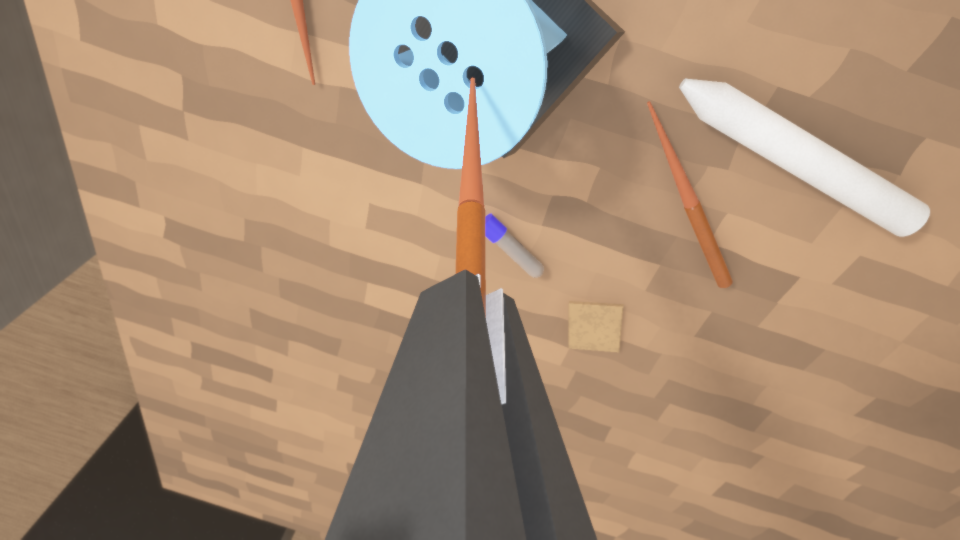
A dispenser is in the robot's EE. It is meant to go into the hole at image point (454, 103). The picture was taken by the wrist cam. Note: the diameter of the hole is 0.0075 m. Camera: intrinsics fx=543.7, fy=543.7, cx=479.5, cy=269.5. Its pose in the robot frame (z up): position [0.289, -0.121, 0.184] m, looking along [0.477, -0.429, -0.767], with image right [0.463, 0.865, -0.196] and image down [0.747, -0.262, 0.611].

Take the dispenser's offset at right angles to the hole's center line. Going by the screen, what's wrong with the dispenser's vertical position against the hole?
It's high
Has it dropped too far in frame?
No
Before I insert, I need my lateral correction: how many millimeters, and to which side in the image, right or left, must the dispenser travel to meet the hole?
8.1 mm, left
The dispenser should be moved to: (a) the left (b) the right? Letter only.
a
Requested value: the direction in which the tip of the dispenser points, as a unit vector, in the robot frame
[-0.35, -0.02, -0.94]
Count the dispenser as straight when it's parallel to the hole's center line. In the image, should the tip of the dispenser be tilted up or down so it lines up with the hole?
down
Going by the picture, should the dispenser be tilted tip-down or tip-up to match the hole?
tip-down
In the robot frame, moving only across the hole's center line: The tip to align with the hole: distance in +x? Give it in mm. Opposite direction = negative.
4.5
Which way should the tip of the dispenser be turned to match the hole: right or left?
Right
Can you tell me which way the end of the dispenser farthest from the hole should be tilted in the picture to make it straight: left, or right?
Left
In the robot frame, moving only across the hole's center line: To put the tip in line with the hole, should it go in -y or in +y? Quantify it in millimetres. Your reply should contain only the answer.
-y, 11.3 mm
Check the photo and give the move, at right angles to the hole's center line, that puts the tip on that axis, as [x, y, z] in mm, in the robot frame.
[4.5, -11.3, -0.1]
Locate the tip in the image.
[472, 79]
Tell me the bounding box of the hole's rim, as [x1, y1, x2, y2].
[443, 91, 464, 114]
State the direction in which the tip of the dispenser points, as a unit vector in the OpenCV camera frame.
[0.00, -0.83, 0.56]
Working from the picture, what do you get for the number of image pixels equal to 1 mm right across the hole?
2.8
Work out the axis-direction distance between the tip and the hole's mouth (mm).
3.7 mm
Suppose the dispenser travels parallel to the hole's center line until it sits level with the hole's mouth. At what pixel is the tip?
[476, 76]
